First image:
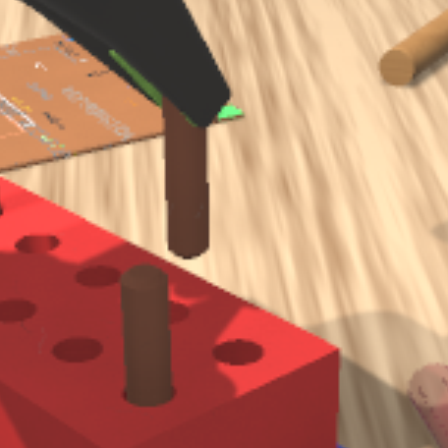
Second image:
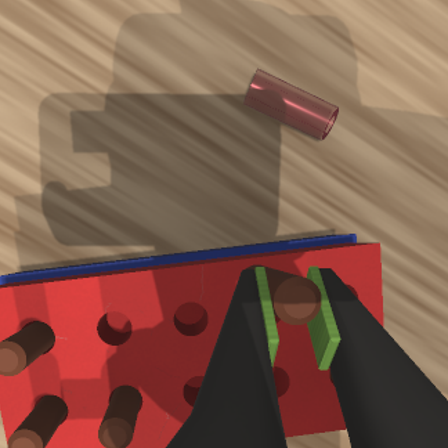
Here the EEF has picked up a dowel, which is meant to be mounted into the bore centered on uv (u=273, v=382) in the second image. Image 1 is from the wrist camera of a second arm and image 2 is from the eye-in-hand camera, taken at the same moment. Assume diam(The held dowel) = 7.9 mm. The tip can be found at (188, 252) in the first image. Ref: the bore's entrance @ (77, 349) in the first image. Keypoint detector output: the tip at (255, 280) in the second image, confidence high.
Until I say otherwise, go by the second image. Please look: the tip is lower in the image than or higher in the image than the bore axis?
Higher
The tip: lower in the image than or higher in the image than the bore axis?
Higher
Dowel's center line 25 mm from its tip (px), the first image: (185, 125)
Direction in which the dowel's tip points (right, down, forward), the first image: [0.05, 0.83, 0.55]
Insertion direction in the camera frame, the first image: [0.05, 0.83, 0.55]
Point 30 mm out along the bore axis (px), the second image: (302, 425)
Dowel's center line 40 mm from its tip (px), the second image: (298, 301)
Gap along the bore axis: 8 mm
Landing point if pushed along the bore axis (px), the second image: (250, 277)
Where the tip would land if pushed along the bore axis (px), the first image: (189, 290)
